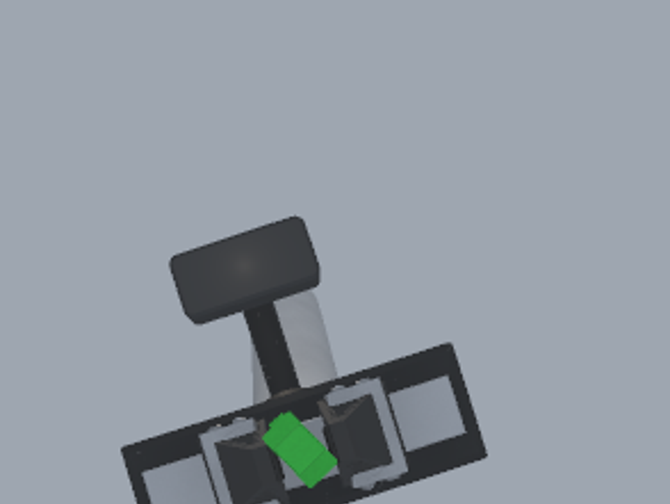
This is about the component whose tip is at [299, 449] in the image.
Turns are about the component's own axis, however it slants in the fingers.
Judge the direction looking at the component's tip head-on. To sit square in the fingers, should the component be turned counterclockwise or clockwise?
clockwise
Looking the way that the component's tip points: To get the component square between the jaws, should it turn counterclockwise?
yes
